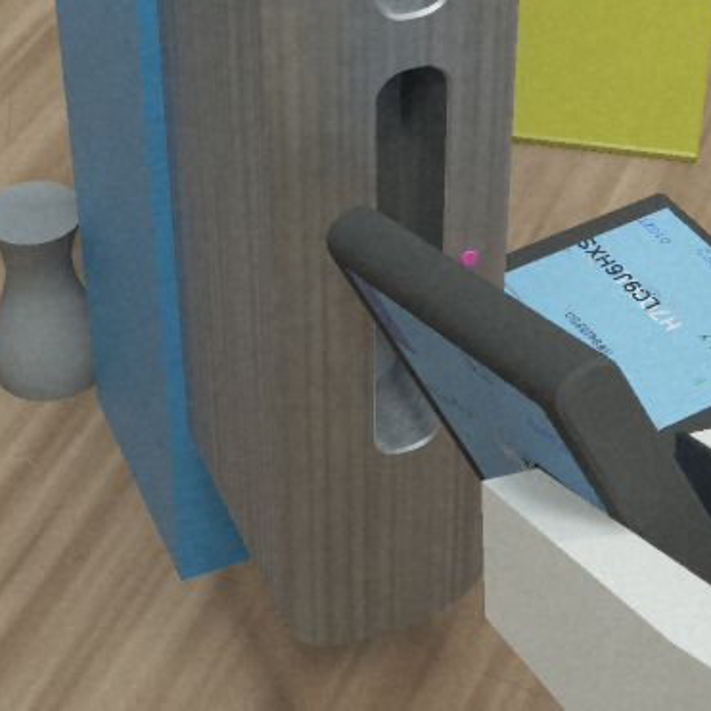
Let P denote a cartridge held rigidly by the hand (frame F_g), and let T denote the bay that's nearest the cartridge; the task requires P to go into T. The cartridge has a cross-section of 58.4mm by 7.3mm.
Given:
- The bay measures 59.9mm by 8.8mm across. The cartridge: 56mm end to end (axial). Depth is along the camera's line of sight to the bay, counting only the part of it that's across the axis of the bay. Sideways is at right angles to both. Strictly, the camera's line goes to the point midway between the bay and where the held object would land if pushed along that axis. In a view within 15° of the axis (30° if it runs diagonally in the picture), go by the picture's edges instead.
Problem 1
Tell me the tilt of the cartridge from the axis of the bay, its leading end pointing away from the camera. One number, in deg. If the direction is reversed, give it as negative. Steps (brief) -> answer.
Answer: If it were straight, the cartridge would be seen about 50° from end-on
It's seen about 33° from end-on
Its rear end leans 50 - 33 = 17° closer to the camera, so its leading end points farther from the camera
So: 17

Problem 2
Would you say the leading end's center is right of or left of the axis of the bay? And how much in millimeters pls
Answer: 3.2 mm left

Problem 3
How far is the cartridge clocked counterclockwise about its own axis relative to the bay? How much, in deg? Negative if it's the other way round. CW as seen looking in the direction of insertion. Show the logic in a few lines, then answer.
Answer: Across its leading end, its midline runs from (442, 415) to (481, 383)
Matched to the bay, that would run from (439, 407) to (484, 392)
So it's rolled about 23° counterclockwise
So: 23

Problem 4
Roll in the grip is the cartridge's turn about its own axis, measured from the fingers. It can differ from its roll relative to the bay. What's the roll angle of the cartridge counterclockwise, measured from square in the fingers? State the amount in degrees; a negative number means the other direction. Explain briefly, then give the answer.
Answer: Across its leading end, its midline runs from (442, 415) to (481, 383)
Square in the fingers, that would run from (438, 404) to (484, 394)
So it's rolled about 30° counterclockwise
So: 30

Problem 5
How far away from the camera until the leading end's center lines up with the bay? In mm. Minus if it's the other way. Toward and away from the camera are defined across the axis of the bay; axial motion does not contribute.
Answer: -6.7

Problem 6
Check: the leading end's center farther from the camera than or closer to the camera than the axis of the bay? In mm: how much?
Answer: 6.7 mm farther
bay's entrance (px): (411, 273)
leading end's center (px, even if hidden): (462, 399)
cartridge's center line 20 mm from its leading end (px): (541, 459)
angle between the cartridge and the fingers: 0°
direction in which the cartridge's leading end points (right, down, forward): [-0.44, -0.25, 0.86]
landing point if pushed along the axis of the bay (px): (409, 318)
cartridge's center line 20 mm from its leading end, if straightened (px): (536, 514)
